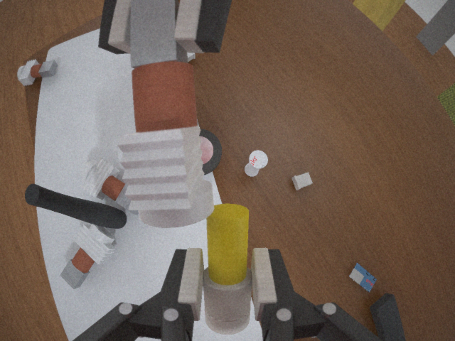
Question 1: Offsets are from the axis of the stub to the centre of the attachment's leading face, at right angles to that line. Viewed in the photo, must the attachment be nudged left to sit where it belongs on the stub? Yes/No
No
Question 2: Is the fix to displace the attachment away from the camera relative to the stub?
Yes
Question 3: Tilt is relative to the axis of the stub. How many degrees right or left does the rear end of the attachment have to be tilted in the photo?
4° right.
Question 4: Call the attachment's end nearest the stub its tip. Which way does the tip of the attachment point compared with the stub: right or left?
Right
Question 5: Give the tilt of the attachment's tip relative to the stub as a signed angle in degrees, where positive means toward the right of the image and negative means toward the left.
+4°
